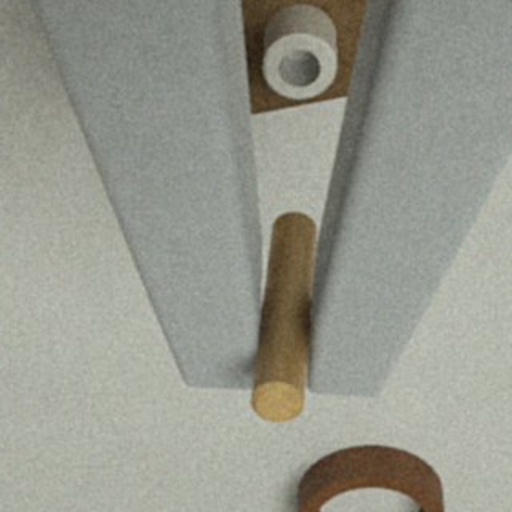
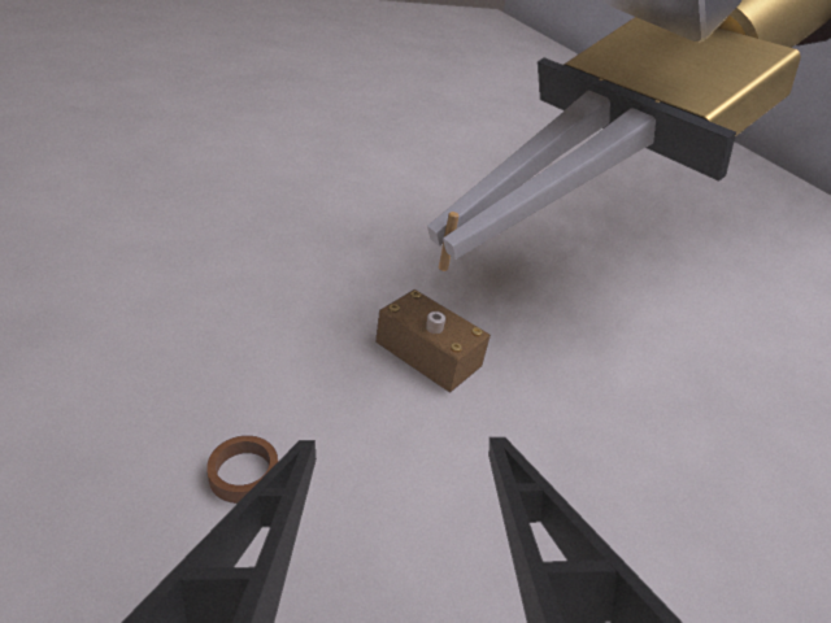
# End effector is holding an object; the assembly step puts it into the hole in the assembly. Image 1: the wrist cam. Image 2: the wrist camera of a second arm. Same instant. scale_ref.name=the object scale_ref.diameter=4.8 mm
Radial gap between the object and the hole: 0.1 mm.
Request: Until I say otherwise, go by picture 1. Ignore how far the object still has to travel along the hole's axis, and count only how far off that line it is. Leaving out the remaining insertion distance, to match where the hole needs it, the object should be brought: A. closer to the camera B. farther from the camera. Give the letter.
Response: A

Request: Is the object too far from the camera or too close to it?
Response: Too far from the camera, by 2 mm.

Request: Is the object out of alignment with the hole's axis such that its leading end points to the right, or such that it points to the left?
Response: Right

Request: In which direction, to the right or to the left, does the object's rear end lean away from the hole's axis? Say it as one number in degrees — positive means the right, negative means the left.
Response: -3

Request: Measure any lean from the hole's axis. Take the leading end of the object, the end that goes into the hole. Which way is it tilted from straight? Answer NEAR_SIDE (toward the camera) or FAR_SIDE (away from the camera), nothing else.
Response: FAR_SIDE

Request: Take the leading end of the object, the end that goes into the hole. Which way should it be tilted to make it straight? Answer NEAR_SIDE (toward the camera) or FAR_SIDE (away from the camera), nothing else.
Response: NEAR_SIDE
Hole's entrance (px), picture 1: [299, 68]
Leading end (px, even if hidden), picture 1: [294, 227]
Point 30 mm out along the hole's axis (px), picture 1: [296, 217]
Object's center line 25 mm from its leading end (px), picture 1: [279, 379]
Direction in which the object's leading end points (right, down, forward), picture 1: [0.11, -0.66, 0.74]
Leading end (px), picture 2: [443, 269]
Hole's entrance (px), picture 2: [436, 316]
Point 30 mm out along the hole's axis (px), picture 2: [446, 267]
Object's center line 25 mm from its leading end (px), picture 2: [452, 221]
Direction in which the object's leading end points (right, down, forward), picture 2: [-0.14, 0.82, 0.56]
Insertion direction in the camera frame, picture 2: [-0.13, 0.78, 0.61]
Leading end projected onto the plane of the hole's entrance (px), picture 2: [433, 317]
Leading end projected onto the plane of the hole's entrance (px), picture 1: [297, 81]
